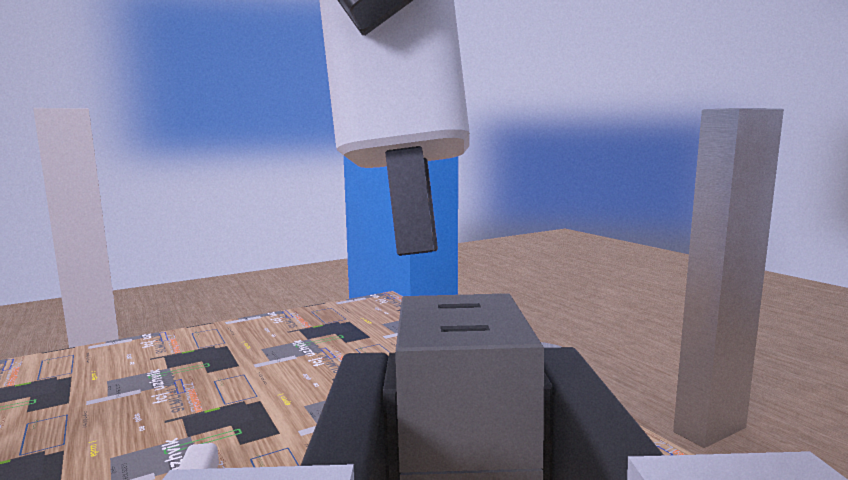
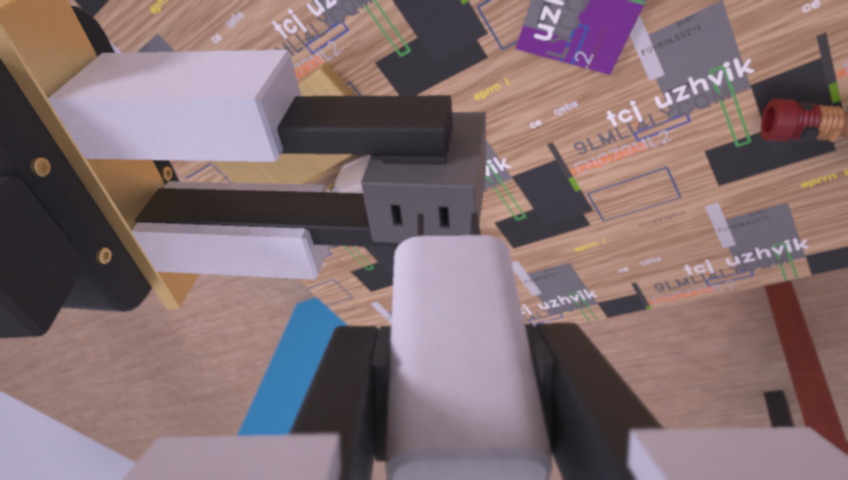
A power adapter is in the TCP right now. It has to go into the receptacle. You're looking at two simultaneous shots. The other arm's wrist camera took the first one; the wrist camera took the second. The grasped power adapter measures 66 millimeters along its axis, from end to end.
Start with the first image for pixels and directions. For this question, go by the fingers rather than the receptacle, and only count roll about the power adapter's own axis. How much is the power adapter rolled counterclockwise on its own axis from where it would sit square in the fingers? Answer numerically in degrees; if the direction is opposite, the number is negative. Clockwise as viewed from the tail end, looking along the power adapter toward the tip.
0
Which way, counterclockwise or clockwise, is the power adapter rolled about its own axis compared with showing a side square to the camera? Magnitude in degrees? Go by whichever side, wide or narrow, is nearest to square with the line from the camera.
5° clockwise
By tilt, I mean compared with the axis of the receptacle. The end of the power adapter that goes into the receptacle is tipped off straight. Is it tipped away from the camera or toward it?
toward
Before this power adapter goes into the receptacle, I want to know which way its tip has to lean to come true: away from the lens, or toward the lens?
Away from the lens
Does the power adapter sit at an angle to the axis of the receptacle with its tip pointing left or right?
right
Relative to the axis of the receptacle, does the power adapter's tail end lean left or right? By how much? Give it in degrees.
5° left
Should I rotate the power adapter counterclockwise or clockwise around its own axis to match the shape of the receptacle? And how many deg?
4° counterclockwise
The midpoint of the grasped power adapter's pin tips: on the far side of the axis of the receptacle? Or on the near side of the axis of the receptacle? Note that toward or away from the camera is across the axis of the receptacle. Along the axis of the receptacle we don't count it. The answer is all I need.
far side
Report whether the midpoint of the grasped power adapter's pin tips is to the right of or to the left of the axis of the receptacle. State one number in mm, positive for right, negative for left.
-7.2
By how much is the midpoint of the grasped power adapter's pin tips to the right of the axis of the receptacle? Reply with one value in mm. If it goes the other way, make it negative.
-7.2
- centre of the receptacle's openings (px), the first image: [461, 316]
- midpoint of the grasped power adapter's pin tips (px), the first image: [419, 253]
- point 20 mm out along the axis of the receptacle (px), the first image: [460, 198]
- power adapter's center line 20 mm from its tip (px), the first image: [406, 144]
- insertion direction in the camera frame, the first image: [0.03, 0.99, 0.16]
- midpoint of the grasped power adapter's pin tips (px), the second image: [447, 222]
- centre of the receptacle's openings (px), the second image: [420, 216]
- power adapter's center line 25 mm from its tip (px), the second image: [452, 297]
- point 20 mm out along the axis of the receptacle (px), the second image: [406, 273]
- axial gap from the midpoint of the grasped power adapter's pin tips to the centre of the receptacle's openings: 9.4 mm
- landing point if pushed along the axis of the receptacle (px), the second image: [451, 197]
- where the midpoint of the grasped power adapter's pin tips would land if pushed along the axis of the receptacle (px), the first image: [420, 303]
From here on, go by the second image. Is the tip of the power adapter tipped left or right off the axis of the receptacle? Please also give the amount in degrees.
9° left
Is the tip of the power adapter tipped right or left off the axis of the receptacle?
left
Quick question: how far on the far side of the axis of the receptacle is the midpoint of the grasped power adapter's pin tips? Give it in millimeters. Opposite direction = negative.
-8.8
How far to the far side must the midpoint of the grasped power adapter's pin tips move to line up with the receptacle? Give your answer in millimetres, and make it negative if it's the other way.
+8.8
